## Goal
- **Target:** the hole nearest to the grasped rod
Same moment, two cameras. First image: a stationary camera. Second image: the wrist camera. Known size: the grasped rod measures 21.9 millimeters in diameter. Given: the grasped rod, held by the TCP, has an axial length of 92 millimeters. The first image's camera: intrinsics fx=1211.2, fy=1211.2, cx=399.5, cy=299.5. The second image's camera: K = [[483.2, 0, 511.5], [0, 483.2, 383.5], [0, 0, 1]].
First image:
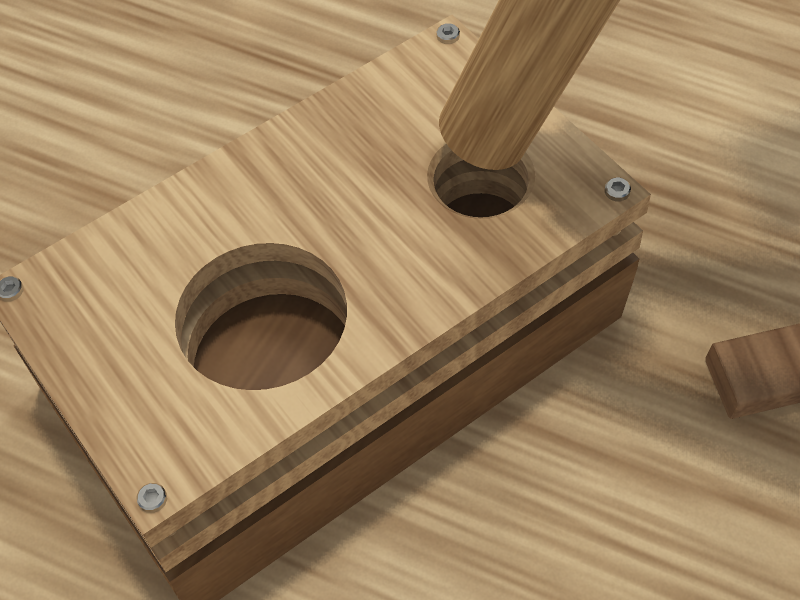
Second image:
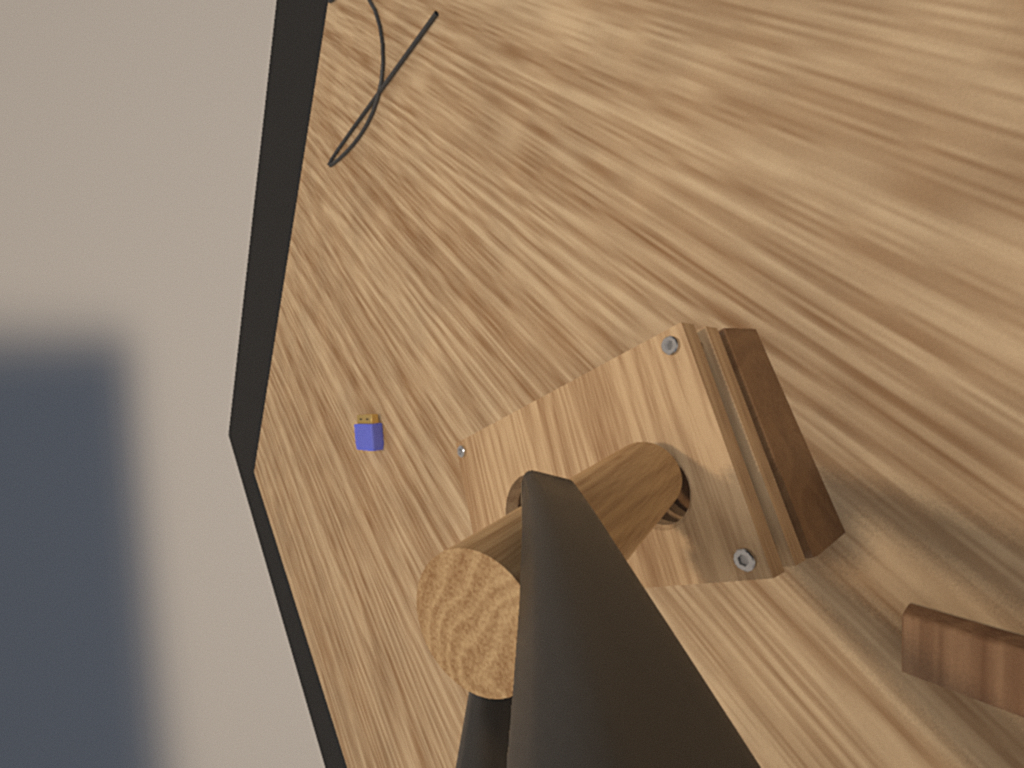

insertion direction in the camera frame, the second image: [0.78, 0.01, 0.63]
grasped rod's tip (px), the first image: [482, 132]
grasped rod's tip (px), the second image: [645, 476]
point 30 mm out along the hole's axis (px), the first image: [482, 89]
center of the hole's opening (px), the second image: [655, 489]
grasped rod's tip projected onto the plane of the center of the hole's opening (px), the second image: [661, 473]
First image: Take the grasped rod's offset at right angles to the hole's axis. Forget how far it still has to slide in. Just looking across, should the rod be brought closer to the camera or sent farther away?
closer
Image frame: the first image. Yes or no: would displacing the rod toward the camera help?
Yes
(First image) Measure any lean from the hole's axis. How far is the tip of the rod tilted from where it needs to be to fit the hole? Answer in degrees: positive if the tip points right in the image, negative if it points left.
-21°
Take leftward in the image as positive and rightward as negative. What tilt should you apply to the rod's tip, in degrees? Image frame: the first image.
-21°
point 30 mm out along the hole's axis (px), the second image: [593, 503]
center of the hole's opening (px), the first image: [481, 175]
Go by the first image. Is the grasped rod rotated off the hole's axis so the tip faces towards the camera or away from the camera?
towards
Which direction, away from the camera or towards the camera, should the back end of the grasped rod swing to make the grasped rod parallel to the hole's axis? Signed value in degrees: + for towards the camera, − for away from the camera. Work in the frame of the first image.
2
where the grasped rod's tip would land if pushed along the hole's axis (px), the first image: [482, 156]
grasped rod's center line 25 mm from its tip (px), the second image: [619, 498]
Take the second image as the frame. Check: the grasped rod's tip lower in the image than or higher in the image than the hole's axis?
higher
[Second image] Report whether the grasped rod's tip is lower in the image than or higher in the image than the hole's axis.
higher
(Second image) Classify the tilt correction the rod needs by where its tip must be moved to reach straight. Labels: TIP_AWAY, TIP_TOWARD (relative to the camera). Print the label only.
TIP_TOWARD
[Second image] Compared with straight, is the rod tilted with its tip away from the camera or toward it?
It's tilted with its tip away from the camera.
